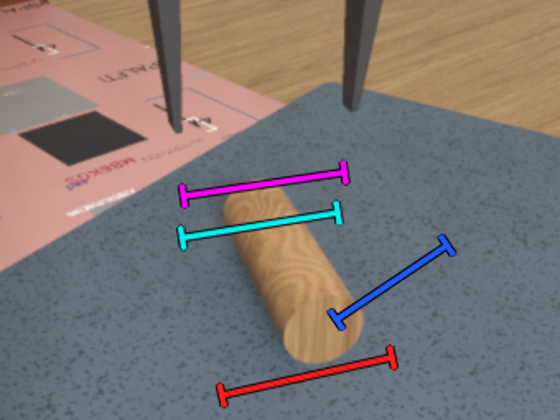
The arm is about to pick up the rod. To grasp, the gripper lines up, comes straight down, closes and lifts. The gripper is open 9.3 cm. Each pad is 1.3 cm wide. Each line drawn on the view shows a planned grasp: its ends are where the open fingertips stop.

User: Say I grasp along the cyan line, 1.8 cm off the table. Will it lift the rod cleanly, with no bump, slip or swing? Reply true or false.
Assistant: true
